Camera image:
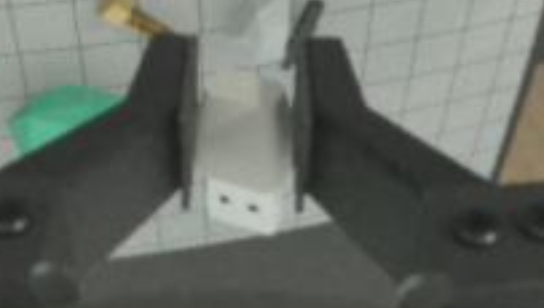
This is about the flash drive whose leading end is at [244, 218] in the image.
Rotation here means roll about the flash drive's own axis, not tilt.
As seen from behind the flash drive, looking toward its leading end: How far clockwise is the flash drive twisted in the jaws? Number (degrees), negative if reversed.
22
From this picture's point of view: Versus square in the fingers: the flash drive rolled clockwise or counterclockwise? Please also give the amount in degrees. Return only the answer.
Clockwise, 22°
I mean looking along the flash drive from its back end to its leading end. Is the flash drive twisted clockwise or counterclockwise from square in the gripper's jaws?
Clockwise
